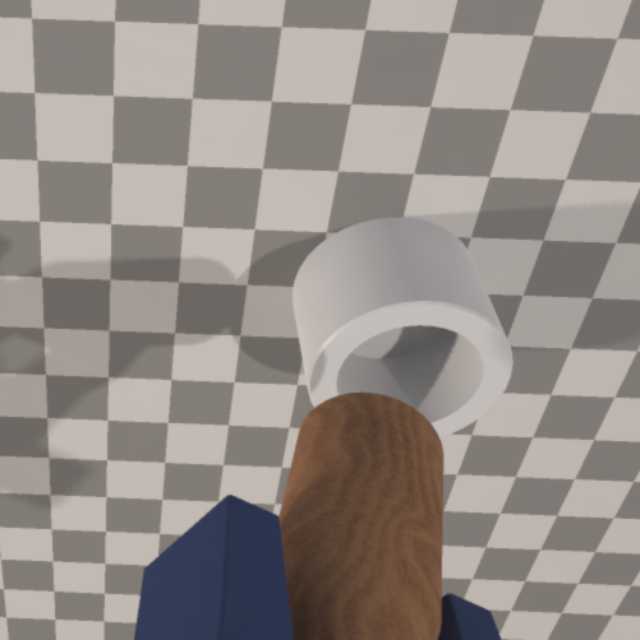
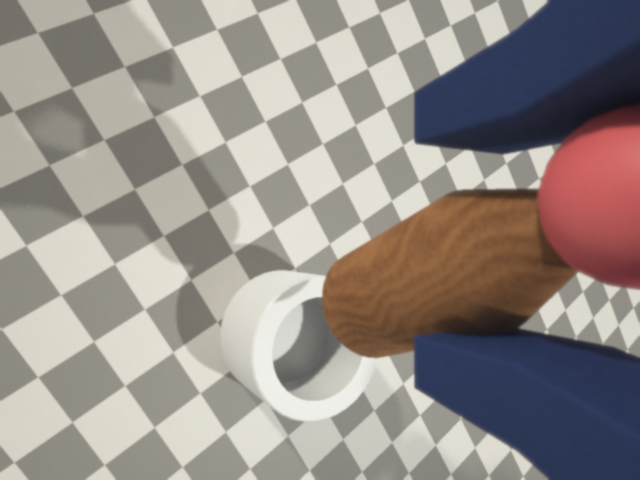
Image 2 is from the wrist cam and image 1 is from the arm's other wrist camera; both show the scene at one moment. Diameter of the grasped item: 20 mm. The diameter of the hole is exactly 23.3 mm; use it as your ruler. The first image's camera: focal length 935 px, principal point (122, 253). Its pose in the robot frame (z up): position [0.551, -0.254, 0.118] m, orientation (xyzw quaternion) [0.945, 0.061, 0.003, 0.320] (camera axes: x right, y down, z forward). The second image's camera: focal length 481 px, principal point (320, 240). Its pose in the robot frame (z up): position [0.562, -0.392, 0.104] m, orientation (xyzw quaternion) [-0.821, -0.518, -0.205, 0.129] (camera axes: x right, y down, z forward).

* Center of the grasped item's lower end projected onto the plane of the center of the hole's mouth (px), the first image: (346, 350)
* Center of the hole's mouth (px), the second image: (320, 348)
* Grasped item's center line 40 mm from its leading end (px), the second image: (551, 232)
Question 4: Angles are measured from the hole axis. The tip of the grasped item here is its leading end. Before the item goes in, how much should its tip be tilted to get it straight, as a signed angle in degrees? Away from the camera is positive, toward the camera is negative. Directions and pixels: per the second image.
-7°
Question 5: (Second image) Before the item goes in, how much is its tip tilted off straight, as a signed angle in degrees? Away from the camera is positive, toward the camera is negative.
+7°
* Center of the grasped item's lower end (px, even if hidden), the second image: (368, 303)
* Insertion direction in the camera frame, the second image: [-0.47, 0.00, 0.88]
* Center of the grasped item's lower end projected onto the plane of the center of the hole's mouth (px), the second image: (317, 292)
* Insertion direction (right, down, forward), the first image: [0.03, -0.61, 0.80]
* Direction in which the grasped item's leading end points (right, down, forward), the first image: [0.30, -0.44, 0.85]
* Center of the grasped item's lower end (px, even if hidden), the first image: (369, 449)
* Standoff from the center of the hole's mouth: 2.04 cm
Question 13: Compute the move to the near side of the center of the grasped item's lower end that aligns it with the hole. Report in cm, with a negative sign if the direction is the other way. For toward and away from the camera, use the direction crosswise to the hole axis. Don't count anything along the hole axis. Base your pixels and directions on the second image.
-0.49
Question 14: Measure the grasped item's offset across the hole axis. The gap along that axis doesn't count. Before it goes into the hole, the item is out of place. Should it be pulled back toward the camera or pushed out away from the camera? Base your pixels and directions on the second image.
Pushed out
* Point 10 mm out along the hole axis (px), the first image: (422, 425)
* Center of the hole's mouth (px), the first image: (409, 378)
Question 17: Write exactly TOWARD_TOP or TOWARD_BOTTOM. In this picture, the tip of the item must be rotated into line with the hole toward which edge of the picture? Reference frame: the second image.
TOWARD_TOP
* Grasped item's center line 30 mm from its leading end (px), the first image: (348, 611)
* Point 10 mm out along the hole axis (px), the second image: (343, 358)
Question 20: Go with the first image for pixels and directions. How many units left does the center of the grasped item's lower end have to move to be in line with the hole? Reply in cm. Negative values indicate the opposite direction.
-0.83
